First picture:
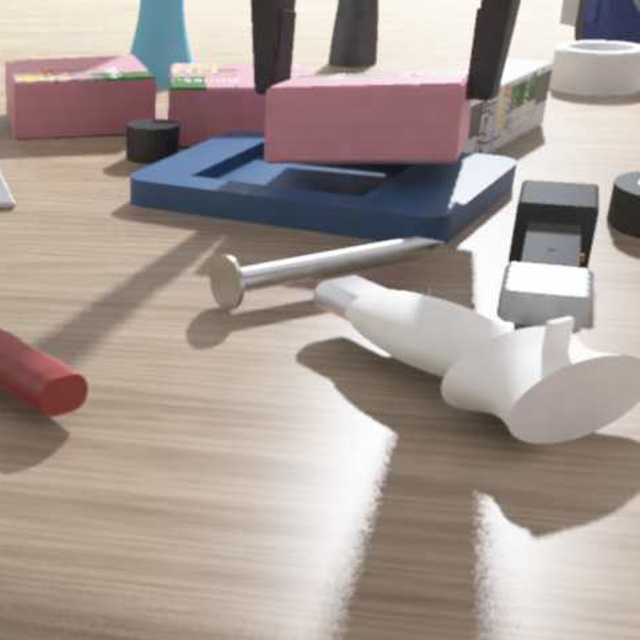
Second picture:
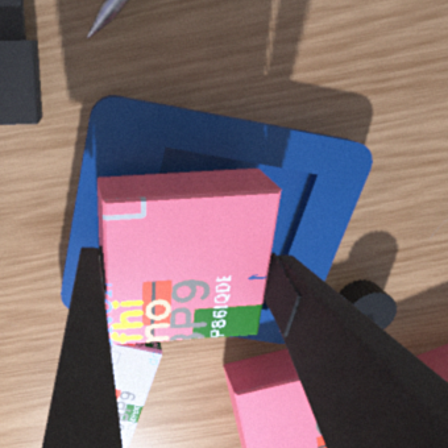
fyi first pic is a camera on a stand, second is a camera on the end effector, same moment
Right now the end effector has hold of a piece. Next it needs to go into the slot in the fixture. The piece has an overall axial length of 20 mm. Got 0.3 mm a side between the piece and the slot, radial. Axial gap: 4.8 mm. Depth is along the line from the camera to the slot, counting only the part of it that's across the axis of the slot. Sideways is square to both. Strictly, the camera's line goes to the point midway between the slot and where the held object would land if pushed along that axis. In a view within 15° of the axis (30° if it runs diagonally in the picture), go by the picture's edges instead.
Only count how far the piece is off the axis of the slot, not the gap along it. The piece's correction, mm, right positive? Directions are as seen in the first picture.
-16.4 mm
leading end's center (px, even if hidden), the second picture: (173, 244)
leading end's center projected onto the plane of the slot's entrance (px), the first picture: (367, 169)
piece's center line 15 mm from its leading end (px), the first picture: (372, 97)

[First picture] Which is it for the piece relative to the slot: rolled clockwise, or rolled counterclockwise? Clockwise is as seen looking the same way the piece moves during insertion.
counterclockwise

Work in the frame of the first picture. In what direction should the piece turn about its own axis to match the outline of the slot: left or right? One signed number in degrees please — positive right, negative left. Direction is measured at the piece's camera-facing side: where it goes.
-12
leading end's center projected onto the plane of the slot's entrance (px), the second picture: (171, 239)

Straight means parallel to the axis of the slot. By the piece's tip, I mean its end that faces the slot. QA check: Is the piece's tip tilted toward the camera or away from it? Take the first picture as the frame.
The tip is tilted 6° toward the camera.

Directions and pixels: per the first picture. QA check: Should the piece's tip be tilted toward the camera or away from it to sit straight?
The tip should be tilted 6° away from the camera.
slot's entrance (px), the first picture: (308, 166)
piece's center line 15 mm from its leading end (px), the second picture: (183, 266)
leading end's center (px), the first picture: (369, 152)
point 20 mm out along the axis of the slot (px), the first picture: (314, 95)
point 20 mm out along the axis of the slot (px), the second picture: (235, 257)
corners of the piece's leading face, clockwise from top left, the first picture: (267, 163), (298, 143), (464, 142), (452, 163)
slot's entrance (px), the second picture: (220, 234)
